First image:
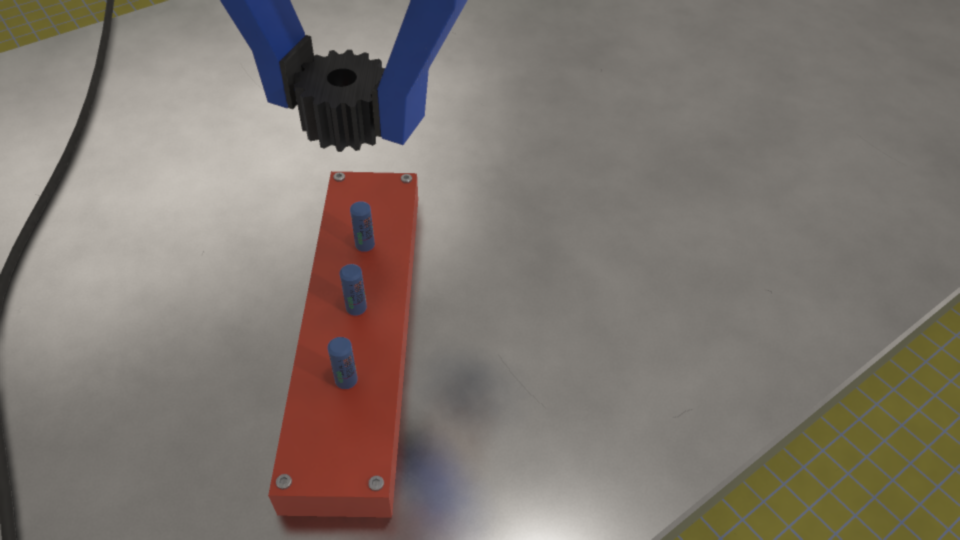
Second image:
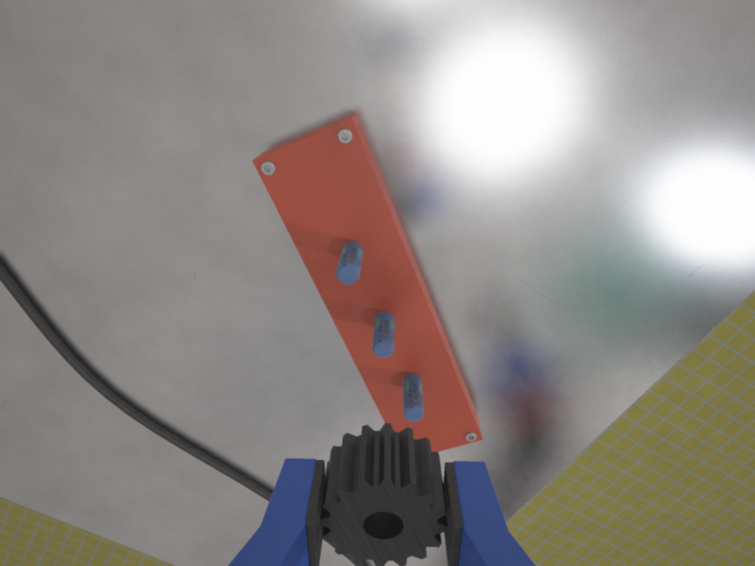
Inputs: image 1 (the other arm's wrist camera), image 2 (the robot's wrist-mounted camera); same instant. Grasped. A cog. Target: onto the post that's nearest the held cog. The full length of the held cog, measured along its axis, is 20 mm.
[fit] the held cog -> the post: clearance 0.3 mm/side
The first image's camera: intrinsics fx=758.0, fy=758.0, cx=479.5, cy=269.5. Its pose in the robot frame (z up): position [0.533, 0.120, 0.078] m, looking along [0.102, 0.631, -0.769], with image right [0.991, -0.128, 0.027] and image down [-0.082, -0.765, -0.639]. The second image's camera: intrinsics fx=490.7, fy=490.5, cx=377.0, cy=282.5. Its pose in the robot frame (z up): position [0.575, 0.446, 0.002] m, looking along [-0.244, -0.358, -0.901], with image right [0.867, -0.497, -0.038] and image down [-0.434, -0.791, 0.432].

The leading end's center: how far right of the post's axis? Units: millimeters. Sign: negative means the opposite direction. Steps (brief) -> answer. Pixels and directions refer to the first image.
Leading end at (347, 121), post at (350, 270)
Gap along the axis ≈ 78.1 mm
Pushed straight on, it lands at (365, 256)
Its miss has a component of 17.3 px right
Scale that way ≈ 2.24 px/mm
Offset = 17.3 / 2.24 = 7.7 mm
=> 7.7

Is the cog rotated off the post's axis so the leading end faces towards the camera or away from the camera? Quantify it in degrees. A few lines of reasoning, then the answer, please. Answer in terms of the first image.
If it were straight, the cog would be seen about 51° from end-on
It's seen about 50° from end-on
Its back end leans 51 - 50 = 1° towards the camera, so its leading end points away from the camera
=> Away, 1°

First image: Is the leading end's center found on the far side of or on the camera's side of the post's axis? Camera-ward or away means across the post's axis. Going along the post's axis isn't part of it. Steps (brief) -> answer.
The first image: leading end at (347, 121), post at (350, 270)
The second image: leading end at (384, 467), post at (382, 350)
Let g be the gap along the axis, d the offset away from the first image's camera, and s the offset to the right in the first image
s ≈ 7.7 mm
In the first image it looks 55.6 mm out along the axis: 0.65 g + 0.76 d - 0.01 s = 55.6
In the second image it looks 34.6 mm out along the axis: 0.55 g - 0.67 d - 0.5 s = 34.6
Solving: g = 77.9 mm, d = 6.6 mm
=> Far side
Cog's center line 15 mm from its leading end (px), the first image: (343, 88)
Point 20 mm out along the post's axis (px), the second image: (381, 376)
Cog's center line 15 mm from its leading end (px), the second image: (383, 509)
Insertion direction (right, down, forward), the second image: [0.04, -0.43, 0.90]
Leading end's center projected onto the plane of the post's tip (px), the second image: (388, 331)
